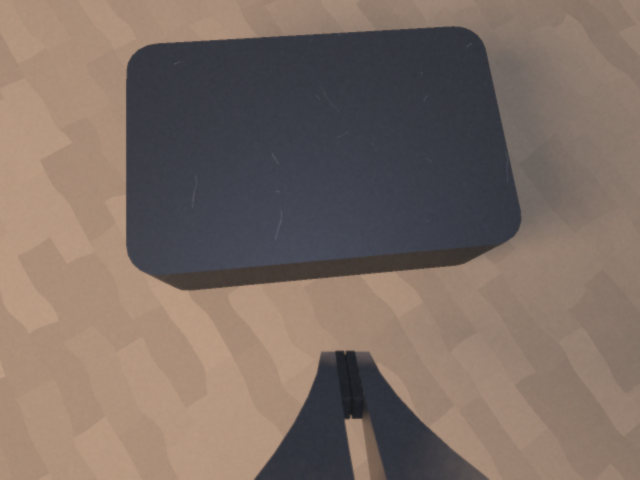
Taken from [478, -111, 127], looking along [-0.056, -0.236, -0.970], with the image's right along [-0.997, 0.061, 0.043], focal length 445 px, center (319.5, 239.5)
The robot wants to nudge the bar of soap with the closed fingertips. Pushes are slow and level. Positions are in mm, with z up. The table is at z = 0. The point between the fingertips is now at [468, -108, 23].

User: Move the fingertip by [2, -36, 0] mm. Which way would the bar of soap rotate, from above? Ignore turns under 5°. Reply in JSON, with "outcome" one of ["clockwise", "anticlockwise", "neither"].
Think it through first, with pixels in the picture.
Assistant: The push goes from [344, 359] to [326, 209].
In the picture, it goes mostly up.
The center of mass is at [317, 162]. Projected to the push's height, it's at [318, 147].
The push's line passes through the center of mass.
Pushing up, through the center of mass, slides it with almost no turn.
Answer: {"outcome": "neither"}
